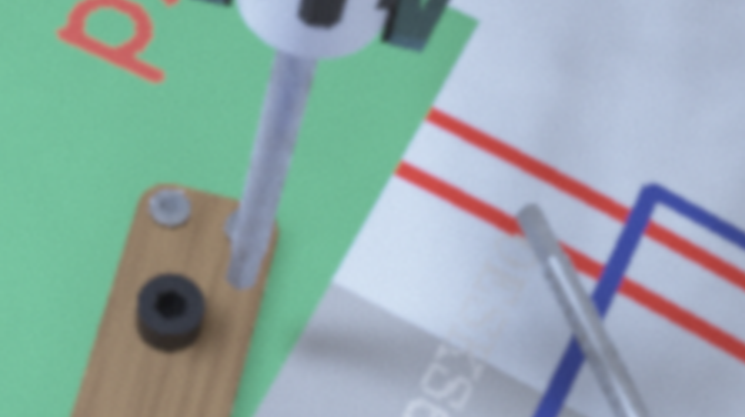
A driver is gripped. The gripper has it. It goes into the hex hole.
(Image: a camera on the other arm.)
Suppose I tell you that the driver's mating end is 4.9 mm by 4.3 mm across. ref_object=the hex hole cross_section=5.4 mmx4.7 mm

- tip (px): [241, 276]
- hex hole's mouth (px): [171, 303]
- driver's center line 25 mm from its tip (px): [261, 198]
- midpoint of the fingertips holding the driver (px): [307, 19]
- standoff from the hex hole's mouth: 11.5 mm
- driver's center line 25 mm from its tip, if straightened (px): [257, 190]
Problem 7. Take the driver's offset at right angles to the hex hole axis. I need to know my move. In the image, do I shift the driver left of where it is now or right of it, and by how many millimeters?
Left of it, 9.8 mm
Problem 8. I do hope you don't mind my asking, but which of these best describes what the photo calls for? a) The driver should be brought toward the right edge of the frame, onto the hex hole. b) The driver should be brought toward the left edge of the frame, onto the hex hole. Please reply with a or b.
b
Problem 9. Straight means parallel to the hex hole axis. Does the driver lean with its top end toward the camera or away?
toward
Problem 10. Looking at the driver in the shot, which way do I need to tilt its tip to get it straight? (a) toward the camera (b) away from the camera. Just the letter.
a
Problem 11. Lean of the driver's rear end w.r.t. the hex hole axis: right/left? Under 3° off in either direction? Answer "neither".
neither
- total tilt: 3°
